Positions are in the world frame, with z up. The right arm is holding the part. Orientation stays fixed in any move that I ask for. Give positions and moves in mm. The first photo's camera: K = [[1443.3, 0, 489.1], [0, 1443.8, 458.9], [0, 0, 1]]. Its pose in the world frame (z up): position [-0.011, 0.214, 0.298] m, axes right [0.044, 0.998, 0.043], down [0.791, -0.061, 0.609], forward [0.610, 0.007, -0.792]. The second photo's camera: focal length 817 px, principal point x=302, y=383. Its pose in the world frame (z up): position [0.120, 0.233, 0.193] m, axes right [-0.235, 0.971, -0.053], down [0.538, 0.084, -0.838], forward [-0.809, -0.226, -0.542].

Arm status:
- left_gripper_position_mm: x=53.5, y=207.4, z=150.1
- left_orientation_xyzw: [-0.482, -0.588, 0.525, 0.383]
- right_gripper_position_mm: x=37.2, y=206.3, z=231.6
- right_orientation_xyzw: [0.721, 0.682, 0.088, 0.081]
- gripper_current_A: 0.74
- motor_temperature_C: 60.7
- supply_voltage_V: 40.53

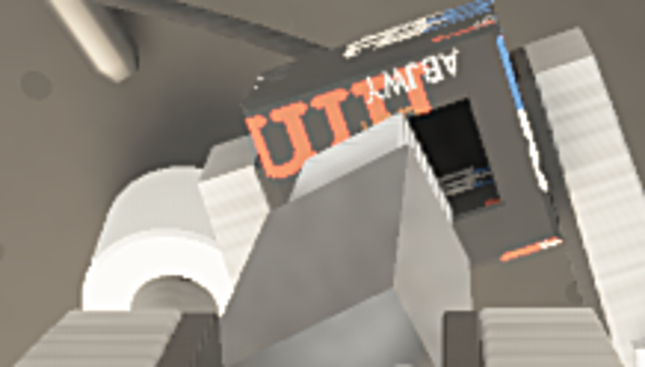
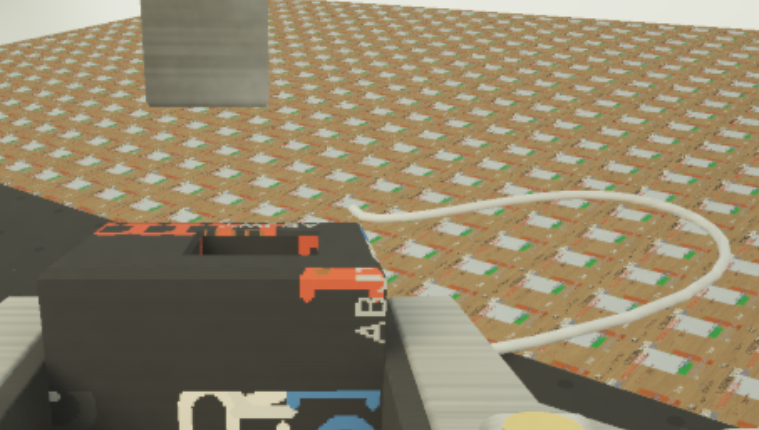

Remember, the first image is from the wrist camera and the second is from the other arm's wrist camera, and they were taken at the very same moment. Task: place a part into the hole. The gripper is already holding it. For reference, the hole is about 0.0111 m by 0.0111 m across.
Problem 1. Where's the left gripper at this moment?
x=53.5, y=207.4, z=150.1
